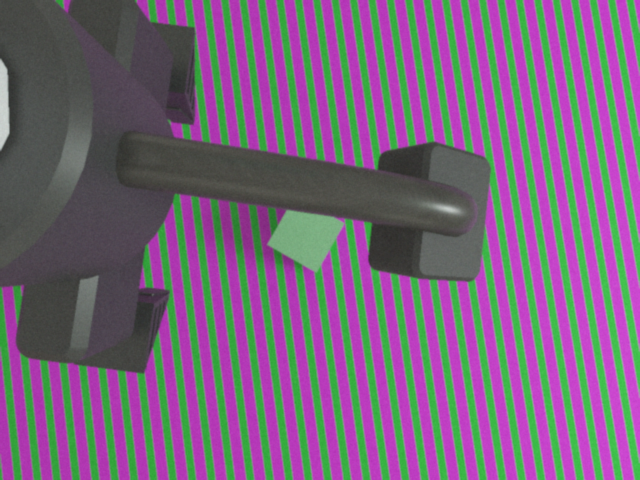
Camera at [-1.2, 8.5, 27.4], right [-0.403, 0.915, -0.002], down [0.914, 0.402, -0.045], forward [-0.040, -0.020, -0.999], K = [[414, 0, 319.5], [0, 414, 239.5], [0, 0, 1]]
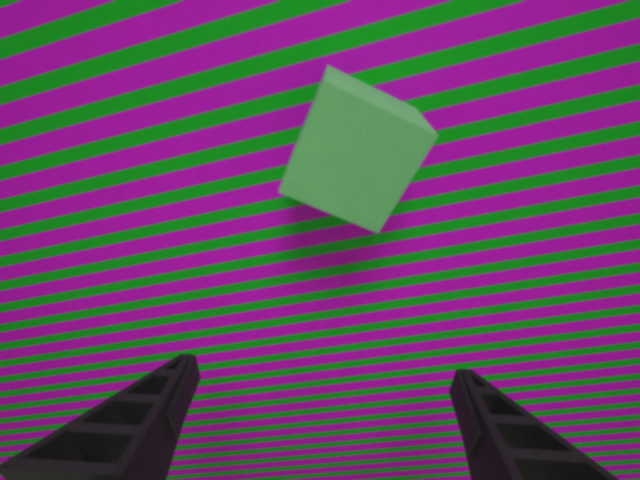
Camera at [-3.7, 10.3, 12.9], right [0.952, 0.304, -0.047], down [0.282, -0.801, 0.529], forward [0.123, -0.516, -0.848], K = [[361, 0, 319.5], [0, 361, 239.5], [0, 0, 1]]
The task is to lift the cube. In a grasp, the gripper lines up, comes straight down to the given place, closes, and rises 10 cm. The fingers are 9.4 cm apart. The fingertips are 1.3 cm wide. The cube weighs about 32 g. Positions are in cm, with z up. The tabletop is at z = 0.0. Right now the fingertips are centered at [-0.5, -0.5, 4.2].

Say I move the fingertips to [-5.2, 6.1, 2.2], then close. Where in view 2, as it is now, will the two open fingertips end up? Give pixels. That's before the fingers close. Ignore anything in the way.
[97, 147] and [401, 159]

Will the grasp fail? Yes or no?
Yes

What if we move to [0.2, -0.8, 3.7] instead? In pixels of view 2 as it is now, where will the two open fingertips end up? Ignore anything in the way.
[218, 366] and [461, 379]

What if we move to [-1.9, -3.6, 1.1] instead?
[182, 345] and [376, 356]

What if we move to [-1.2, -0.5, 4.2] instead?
[181, 362] and [436, 376]

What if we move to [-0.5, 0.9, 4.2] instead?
[203, 341] and [472, 355]

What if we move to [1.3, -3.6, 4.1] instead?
[231, 419] and [453, 432]
